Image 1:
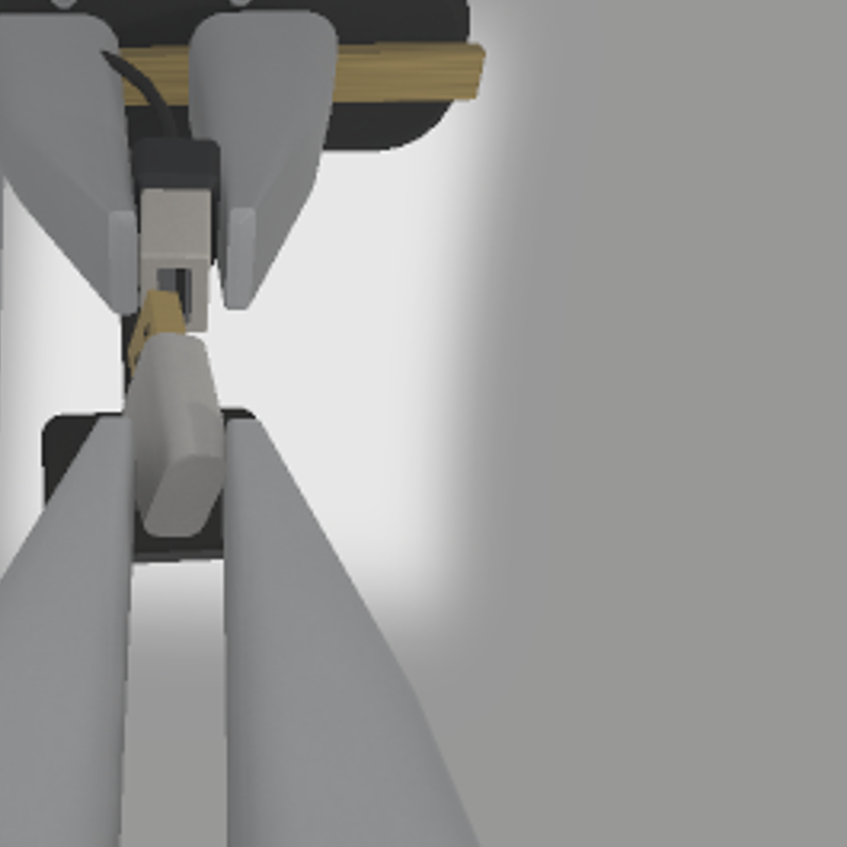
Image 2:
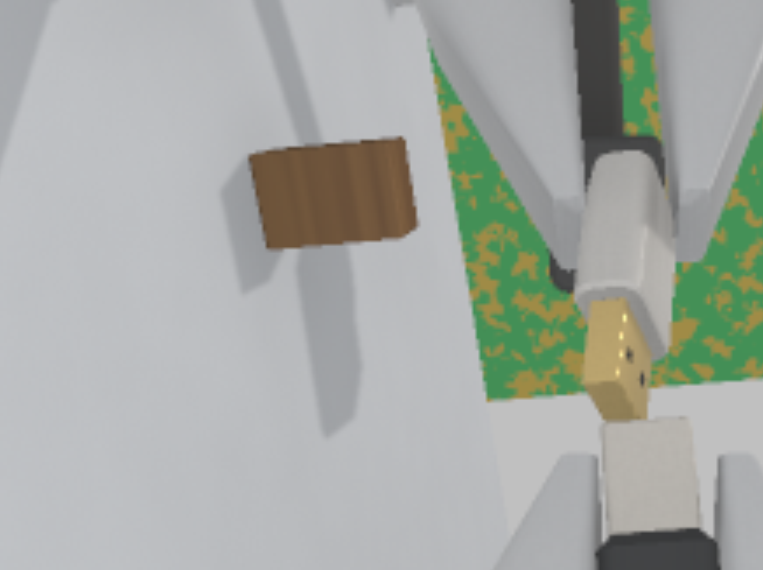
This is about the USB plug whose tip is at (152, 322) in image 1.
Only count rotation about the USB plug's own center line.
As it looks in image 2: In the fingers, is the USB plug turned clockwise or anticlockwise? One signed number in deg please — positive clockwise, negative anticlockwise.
-16
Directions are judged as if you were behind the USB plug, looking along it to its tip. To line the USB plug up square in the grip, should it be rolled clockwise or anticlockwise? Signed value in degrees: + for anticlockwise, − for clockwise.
16
